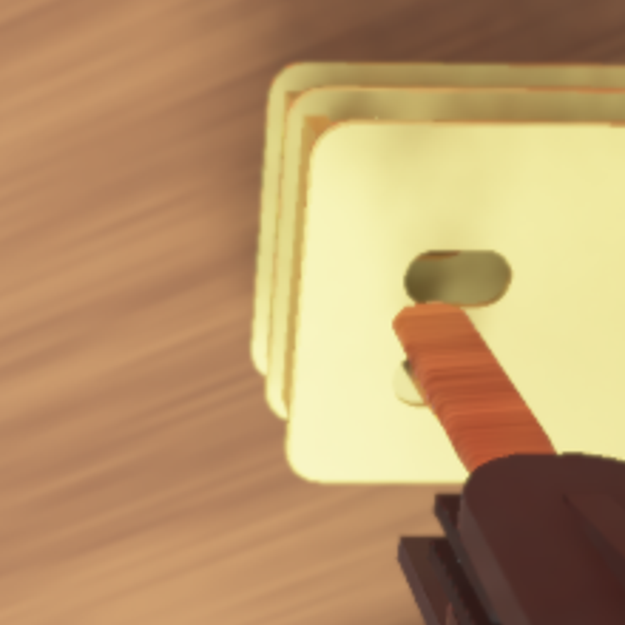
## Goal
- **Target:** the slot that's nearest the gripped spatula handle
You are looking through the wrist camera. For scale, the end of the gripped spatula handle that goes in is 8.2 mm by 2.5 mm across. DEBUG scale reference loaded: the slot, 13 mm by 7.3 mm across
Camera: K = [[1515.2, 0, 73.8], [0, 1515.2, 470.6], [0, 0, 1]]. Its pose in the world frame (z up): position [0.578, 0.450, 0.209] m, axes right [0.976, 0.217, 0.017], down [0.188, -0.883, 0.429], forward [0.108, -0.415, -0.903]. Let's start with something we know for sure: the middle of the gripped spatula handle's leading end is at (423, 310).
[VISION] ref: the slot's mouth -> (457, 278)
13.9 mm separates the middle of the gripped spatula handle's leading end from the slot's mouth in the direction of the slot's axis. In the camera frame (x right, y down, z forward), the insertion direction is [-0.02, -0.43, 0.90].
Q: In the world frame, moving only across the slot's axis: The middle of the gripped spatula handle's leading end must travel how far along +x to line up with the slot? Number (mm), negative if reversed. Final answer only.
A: +7

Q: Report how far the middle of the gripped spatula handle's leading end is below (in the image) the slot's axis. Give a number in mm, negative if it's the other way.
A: -1

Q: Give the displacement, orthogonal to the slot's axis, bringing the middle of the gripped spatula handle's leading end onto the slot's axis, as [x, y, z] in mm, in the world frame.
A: [7.4, 0.7, 0.0]

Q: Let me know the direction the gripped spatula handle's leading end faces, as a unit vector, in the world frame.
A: [0.05, -0.02, -1.00]

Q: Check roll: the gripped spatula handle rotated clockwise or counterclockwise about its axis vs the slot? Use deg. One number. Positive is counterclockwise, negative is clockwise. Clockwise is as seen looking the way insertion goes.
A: +7

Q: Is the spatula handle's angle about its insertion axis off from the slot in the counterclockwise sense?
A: Yes.

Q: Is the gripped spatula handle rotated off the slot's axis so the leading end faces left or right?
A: right

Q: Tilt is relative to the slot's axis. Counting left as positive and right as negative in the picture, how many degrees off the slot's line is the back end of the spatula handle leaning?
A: 3°

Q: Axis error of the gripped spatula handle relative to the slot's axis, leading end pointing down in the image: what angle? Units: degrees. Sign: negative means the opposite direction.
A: +1

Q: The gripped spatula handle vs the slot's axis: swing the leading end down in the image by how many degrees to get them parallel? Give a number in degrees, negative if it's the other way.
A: -1

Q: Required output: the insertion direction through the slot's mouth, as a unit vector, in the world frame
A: [0.00, 0.00, -1.00]
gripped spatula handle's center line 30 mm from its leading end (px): (481, 410)
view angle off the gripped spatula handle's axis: 21°
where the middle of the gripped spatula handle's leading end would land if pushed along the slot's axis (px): (396, 271)
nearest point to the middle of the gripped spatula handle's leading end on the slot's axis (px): (488, 318)
